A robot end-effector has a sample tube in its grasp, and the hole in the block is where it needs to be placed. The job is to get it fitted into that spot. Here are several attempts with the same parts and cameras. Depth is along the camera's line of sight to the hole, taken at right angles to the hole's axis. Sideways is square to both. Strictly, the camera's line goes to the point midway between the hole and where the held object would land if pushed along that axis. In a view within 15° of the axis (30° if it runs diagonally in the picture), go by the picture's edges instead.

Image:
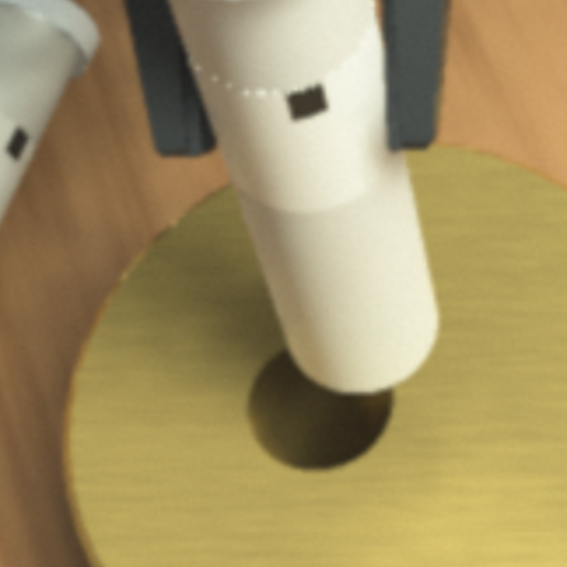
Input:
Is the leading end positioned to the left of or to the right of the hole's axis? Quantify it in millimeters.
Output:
9 mm right
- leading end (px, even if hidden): (363, 327)
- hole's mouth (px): (320, 403)

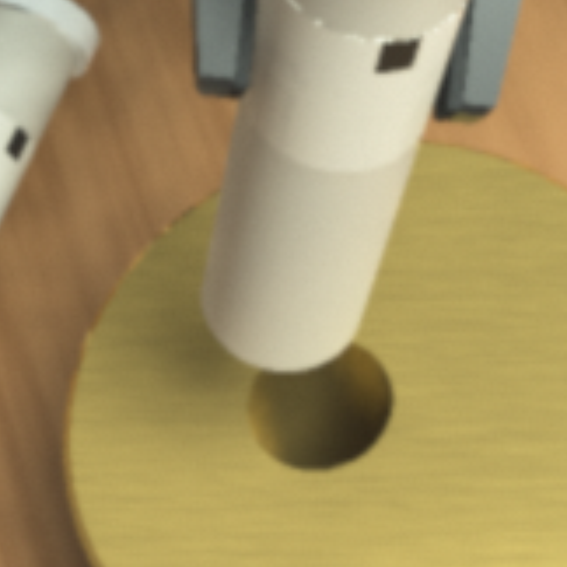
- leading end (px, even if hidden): (281, 302)
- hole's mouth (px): (320, 403)

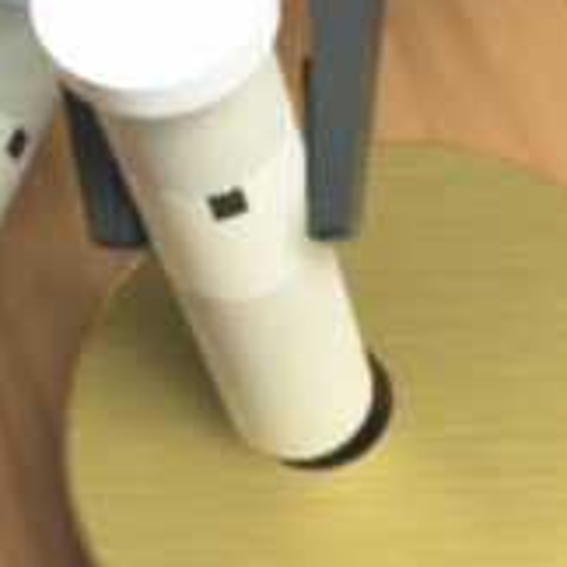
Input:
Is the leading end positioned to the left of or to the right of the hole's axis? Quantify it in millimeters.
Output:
2 mm left
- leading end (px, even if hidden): (301, 395)
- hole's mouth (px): (320, 403)

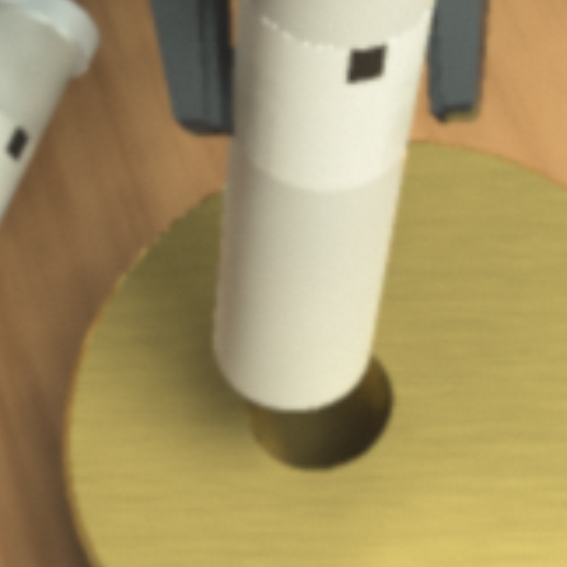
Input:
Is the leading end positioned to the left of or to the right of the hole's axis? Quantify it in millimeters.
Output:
1 mm left
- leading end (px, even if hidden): (291, 346)
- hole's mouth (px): (320, 403)

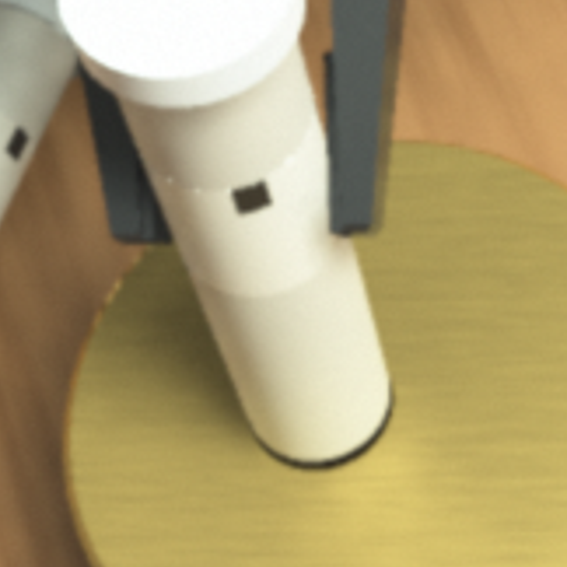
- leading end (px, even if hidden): (318, 397)
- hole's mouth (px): (320, 403)
